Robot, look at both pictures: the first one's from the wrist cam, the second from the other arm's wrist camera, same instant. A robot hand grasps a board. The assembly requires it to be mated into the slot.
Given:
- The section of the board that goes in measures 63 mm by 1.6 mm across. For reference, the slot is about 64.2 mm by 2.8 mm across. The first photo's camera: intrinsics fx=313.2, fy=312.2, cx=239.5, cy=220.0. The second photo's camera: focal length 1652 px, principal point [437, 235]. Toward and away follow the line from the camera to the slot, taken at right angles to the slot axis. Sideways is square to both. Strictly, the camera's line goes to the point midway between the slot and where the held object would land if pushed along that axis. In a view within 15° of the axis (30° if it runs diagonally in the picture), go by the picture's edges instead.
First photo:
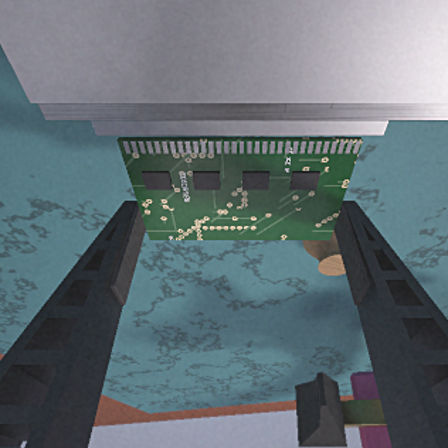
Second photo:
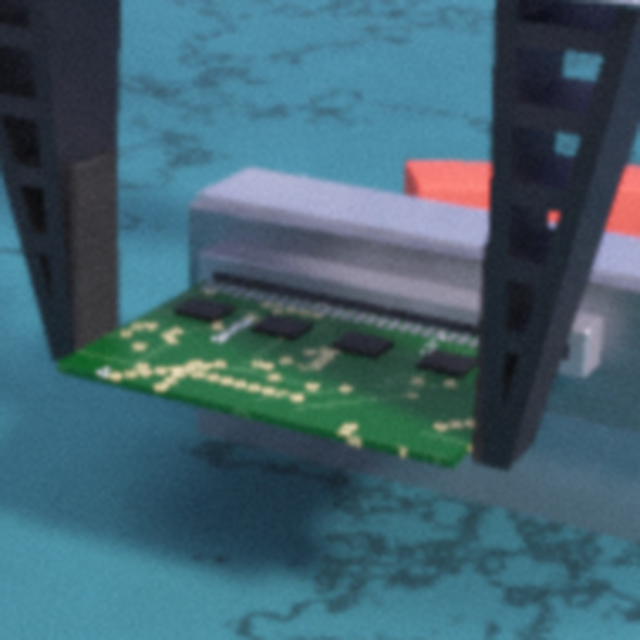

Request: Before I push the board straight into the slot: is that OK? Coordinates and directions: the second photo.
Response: Yes. It's lined up and straight, so slide it straight in.
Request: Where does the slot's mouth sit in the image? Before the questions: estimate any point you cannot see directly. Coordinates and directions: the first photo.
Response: [239, 127]
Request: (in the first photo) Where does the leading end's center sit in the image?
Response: [239, 138]
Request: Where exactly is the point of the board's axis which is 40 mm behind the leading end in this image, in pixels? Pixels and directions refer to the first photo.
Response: [239, 237]
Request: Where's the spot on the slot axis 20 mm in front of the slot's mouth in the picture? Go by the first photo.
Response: [239, 188]
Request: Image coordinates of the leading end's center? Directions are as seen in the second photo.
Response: [374, 319]
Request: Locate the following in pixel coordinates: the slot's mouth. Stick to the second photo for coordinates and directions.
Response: [382, 313]
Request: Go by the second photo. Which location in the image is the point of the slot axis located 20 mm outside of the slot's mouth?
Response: [324, 355]
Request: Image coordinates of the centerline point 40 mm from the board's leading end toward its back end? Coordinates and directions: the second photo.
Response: [247, 412]
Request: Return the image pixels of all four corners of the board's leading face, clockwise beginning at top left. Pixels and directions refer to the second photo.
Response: [210, 280], [553, 352], [552, 362], [210, 289]
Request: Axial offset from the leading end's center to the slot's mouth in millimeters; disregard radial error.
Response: 3 mm
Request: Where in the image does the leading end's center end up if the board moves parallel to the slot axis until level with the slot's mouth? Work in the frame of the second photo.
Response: [382, 313]
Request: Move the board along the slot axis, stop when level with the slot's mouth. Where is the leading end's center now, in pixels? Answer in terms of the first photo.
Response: [239, 127]
